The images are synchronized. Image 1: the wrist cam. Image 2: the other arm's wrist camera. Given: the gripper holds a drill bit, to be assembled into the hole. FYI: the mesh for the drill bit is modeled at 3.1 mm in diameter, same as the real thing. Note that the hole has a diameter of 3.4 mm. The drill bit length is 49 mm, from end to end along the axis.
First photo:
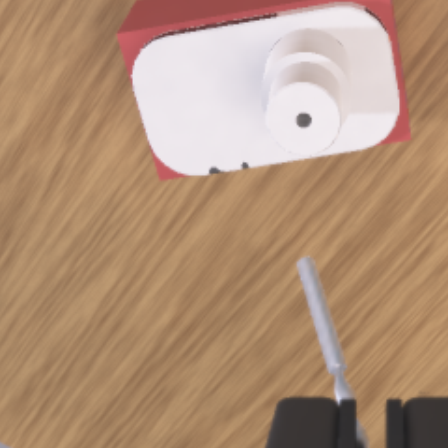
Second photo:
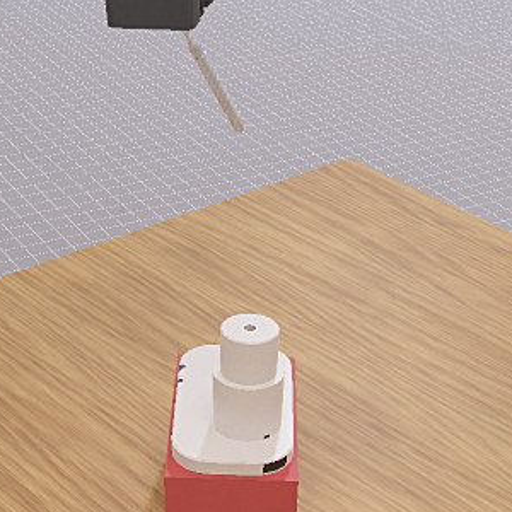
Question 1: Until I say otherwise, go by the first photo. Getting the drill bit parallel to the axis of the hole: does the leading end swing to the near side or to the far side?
Far side
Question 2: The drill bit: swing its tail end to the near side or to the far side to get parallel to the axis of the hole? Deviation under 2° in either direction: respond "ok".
Near side
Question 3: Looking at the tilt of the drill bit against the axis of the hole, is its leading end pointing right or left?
Left
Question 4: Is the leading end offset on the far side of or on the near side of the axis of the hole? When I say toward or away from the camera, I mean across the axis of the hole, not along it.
Far side
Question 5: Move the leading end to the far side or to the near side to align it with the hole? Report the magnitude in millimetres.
3.0 mm to the near side
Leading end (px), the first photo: [305, 261]
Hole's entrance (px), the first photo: [303, 120]
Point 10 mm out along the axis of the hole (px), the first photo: [301, 138]
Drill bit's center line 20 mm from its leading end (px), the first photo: [334, 359]
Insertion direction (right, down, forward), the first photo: [-0.01, -0.59, 0.81]
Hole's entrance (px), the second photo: [250, 327]
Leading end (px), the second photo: [241, 129]
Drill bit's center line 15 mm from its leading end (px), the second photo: [213, 79]
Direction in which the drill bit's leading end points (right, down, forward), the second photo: [0.42, 0.62, 0.66]
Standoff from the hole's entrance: 56.4 mm
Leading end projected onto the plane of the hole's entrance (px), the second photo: [235, 331]
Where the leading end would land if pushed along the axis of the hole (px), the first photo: [316, 136]
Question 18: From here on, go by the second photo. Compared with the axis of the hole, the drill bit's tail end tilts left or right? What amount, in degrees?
27° left
